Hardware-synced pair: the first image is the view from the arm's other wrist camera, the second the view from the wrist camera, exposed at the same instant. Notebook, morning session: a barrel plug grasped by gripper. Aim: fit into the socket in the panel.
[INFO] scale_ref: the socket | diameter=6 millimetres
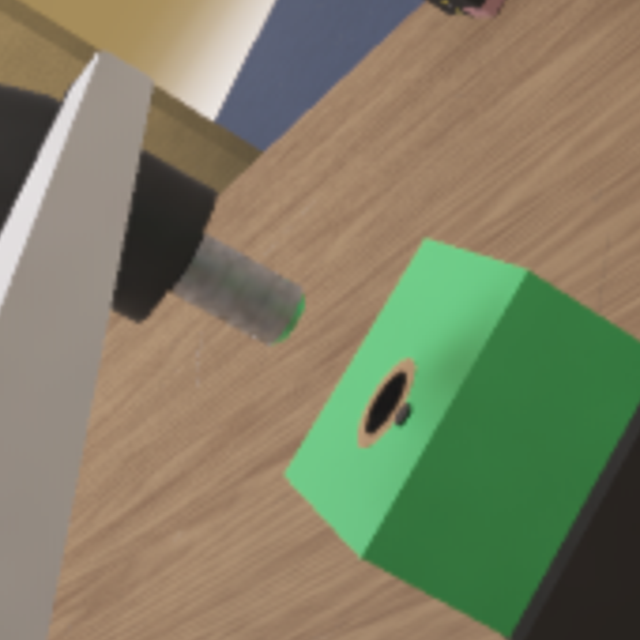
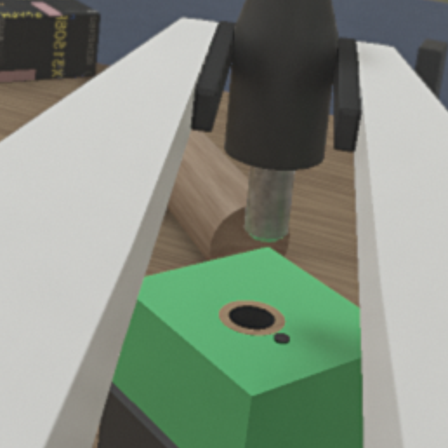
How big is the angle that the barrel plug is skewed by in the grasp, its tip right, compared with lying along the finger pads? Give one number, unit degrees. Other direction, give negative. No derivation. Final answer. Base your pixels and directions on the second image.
2
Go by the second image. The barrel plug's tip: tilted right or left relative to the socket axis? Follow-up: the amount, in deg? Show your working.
Tip at (265, 235)
20 mm back along its center line: (281, 80)
If it were straight, that would be at (287, 81)
The difference has a component of 5.4 px left
At about 8.4 px/mm, that's 5.4 / 8.4 = 0.6 mm
Its rear end leans asin(0.6 / 20) = 2° that way, so its tip points right
=> 2 degrees right
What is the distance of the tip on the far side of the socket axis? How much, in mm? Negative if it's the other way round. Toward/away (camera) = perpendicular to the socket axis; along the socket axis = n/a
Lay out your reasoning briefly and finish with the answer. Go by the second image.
The second image: tip at (265, 235), socket at (251, 317)
The first image: tip at (292, 320), socket at (386, 402)
Let g be the gap along the axis, d the offset away from the second image's camera, and s the offset to the right in the second image
s ≈ 0.3 mm
In the second image it looks 10.0 mm out along the axis: 0.87 g + 0.49 d = 10.0
In the first image it looks -1.9 mm across the axis (down is positive): -0.69 d - 0.72 s = -1.9
Solving: g = 10.1 mm, d = 2.4 mm
=> 2.4
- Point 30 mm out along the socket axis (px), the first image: (70, 219)
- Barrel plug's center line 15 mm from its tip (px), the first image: (132, 232)
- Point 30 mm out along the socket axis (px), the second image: (283, 87)
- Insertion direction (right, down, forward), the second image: [-0.13, 0.96, 0.26]
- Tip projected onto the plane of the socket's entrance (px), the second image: (255, 308)
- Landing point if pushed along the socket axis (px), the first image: (392, 379)
